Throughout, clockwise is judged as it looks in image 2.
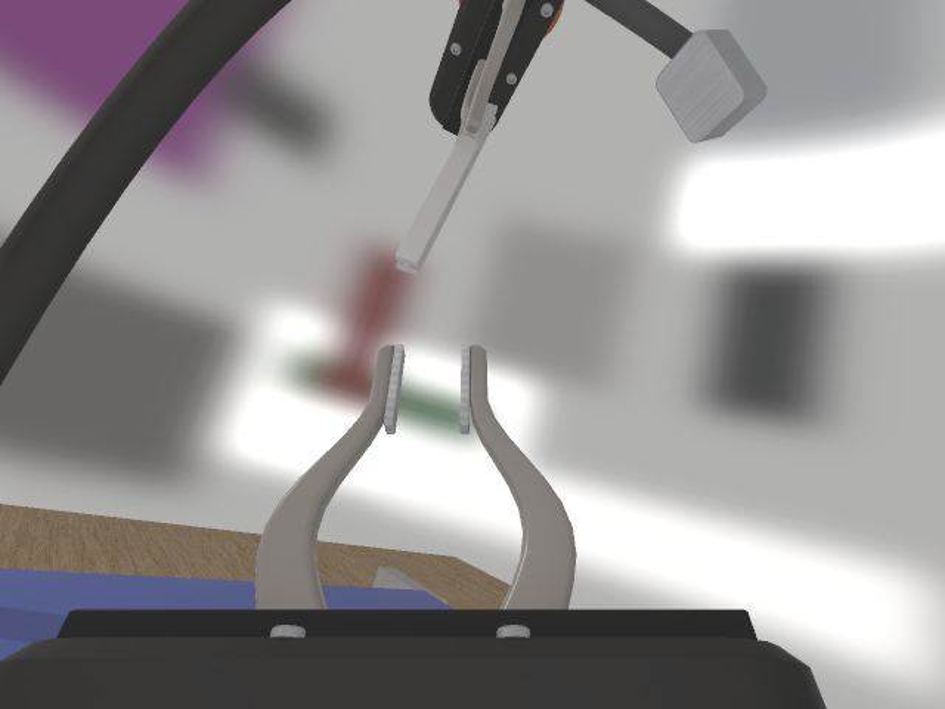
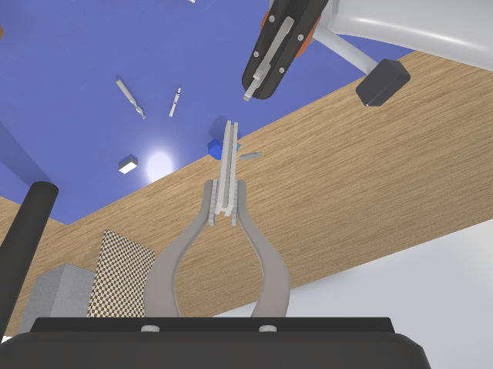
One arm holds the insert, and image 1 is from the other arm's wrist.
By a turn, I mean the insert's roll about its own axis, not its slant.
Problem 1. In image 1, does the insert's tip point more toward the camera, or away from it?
toward

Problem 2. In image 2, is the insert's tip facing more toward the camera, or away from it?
away

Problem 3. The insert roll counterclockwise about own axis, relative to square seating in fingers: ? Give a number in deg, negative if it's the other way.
-17
